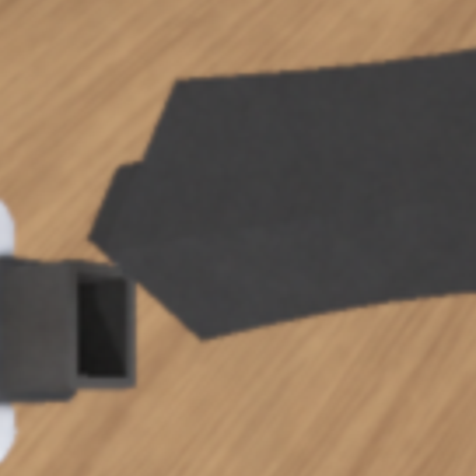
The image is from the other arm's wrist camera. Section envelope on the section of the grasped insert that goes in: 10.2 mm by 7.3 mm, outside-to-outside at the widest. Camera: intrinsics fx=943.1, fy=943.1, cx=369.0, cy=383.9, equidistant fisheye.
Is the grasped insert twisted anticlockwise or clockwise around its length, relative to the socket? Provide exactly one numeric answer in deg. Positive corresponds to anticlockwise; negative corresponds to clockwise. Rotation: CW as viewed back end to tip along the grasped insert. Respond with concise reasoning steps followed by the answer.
Across its tip, its midline runs from (105,256) to (133,186)
Matched to the socket, that would run from (119,263) to (120,178)
So it's rolled about 27° clockwise
Answer: -27
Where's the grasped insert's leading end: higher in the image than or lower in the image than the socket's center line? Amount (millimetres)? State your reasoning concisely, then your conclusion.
Tip at (119,220), socket at (103,325)
Gap along the axis ≈ 3.0 mm
Pushed straight in, it lands at (99,223)
Its miss has a component of 101.5 px toward the top of the picture
Scale that way ≈ 8.8 px/mm
Offset = 101.5 / 8.8 = 11.5 mm
Answer: Higher, 11.5 mm
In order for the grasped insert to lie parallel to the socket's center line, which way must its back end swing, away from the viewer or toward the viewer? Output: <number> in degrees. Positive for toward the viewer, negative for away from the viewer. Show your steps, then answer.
If it were straight, the grasped insert would be seen about 49° from end-on
It's seen about 48° from end-on
Its back end leans 49 - 48 = 1° toward the viewer, so its tip points away from the viewer
Answer: -1
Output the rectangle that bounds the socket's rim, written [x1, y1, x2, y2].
[76, 271, 128, 377]
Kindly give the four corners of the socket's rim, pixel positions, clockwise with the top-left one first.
(76,271), (127,278), (128,377), (76,377)
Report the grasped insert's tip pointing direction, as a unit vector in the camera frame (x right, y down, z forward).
[-0.89, 0.02, 0.46]
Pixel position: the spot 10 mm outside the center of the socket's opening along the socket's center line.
(171,320)
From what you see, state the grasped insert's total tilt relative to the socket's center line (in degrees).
1°
